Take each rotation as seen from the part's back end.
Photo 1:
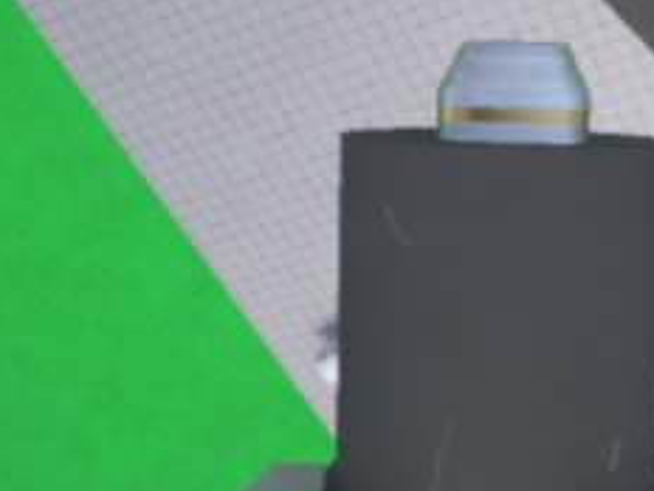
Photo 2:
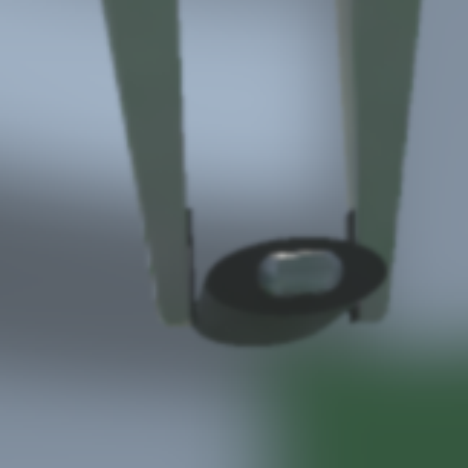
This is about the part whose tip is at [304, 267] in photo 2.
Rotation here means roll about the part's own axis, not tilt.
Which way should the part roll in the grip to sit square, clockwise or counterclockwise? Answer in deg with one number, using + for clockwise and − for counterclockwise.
-4
